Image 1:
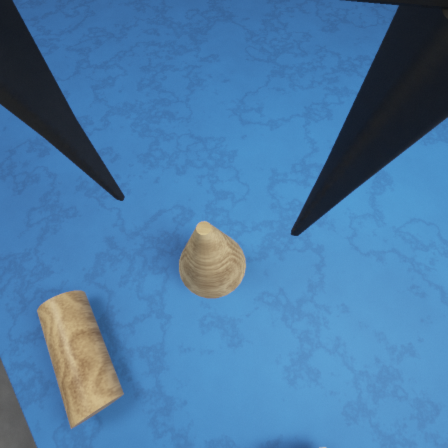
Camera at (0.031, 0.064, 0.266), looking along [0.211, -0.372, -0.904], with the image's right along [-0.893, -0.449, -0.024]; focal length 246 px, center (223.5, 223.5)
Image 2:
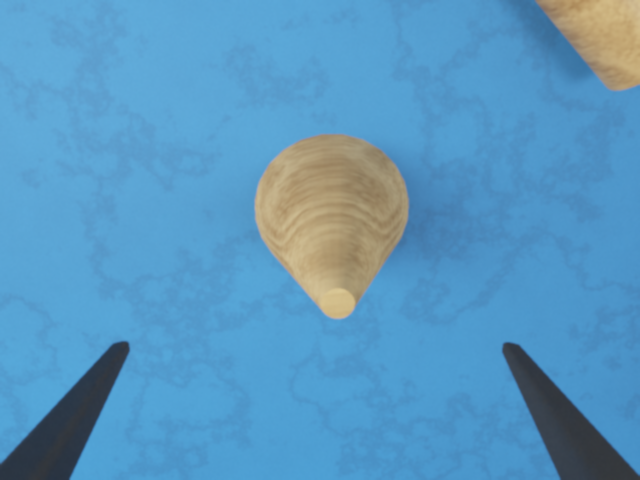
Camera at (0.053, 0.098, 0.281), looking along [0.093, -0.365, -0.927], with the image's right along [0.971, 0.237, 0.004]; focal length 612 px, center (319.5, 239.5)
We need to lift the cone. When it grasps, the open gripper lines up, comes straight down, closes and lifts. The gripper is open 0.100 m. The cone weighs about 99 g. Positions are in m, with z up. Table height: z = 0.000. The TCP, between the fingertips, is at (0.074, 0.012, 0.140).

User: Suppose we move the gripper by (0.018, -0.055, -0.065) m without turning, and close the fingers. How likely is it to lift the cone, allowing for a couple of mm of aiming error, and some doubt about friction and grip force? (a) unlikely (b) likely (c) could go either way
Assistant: a

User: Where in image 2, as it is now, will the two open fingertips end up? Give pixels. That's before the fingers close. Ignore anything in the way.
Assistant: (204, 383) and (453, 383)

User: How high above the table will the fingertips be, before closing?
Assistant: 0.075 m

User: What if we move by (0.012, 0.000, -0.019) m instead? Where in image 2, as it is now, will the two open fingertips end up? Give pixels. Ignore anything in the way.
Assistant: (186, 321) and (521, 322)

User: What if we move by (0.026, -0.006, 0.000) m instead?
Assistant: (222, 384) and (584, 385)

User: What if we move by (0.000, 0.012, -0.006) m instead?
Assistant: (141, 297) and (512, 298)

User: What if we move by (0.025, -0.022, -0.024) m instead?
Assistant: (219, 378) and (529, 379)
